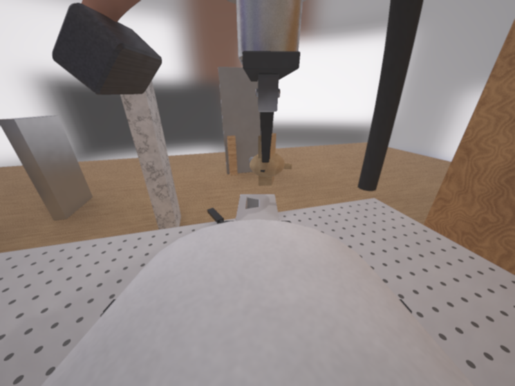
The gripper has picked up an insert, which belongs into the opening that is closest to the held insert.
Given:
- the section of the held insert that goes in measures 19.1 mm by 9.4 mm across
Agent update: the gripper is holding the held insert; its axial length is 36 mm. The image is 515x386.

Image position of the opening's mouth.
[252, 202]

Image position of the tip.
[267, 182]

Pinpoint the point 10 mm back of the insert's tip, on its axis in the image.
[267, 170]

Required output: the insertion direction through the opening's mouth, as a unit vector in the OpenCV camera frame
[0.00, 0.90, 0.43]

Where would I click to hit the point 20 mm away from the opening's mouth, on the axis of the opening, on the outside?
[252, 178]

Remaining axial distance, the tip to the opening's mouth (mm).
14.7 mm

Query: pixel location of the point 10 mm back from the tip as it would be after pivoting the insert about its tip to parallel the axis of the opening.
[267, 170]

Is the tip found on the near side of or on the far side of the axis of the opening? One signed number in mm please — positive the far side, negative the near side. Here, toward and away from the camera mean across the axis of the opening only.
6.0

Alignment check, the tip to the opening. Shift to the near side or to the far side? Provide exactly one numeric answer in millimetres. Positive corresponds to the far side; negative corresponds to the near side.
-6.0

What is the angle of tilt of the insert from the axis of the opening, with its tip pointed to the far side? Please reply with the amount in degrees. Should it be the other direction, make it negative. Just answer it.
-3

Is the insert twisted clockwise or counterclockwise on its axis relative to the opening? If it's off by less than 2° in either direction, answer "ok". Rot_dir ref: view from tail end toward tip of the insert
Clockwise
